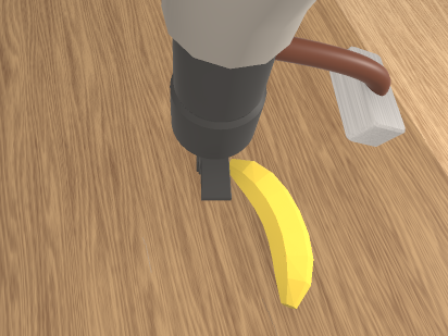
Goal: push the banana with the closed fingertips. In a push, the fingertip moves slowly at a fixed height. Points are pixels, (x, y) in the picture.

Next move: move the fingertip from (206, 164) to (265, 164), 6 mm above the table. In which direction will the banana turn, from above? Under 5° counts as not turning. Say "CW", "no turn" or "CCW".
CW
